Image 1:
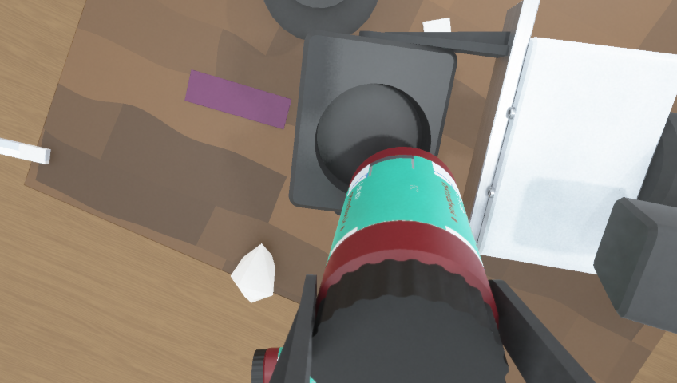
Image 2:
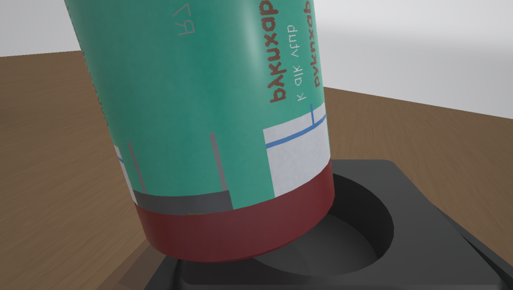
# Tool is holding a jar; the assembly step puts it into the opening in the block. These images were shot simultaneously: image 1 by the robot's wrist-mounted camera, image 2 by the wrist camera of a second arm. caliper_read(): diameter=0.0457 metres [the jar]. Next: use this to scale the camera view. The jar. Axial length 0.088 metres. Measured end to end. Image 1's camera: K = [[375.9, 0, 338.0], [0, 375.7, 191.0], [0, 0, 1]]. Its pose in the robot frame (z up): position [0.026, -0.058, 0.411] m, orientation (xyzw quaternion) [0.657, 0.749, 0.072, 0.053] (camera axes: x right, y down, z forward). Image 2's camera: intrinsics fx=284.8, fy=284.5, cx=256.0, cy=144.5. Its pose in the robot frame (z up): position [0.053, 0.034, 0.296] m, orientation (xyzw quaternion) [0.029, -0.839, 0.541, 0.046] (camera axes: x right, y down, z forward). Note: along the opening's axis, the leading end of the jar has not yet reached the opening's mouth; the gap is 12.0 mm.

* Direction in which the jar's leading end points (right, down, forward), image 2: [0.18, 0.94, 0.29]

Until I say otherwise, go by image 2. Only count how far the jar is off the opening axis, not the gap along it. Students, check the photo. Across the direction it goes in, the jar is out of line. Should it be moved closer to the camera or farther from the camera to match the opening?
Farther

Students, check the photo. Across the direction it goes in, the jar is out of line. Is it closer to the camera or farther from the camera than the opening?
Closer
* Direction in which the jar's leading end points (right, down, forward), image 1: [0.15, -0.43, 0.89]
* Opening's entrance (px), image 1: [372, 143]

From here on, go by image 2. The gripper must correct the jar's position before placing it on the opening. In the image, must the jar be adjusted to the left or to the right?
To the right

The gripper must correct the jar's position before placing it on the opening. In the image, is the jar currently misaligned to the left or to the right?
To the left
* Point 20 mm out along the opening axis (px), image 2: [309, 150]
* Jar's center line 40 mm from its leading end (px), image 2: [204, 36]
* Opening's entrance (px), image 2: [304, 207]
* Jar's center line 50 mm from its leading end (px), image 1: [402, 267]

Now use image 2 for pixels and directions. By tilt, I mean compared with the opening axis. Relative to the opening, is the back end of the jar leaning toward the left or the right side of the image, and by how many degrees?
Toward the left side, 10.9 degrees
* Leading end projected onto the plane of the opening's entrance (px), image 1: [397, 188]

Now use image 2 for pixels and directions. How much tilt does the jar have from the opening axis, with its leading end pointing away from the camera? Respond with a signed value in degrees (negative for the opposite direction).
-6.5

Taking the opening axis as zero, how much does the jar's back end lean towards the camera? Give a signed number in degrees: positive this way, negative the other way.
-6.5
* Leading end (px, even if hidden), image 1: [401, 196]
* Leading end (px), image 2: [241, 204]
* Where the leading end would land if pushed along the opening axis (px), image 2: [242, 240]
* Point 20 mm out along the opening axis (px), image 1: [377, 152]

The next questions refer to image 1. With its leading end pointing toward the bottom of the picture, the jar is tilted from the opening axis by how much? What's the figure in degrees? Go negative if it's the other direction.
-9.3

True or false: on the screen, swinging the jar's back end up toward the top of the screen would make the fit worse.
False
